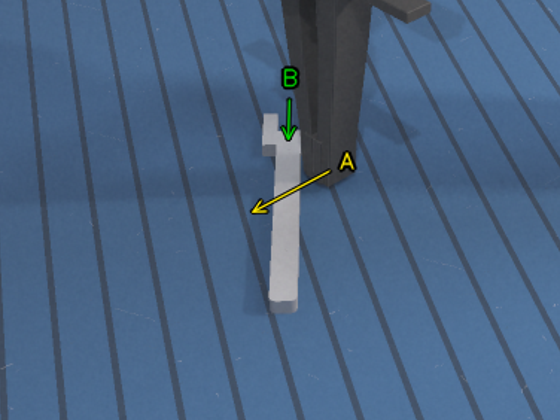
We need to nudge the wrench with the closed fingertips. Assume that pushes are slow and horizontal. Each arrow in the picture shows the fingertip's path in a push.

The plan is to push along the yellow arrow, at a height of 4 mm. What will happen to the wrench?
It slides, and turns counterclockwise by about 20° (seen from above).
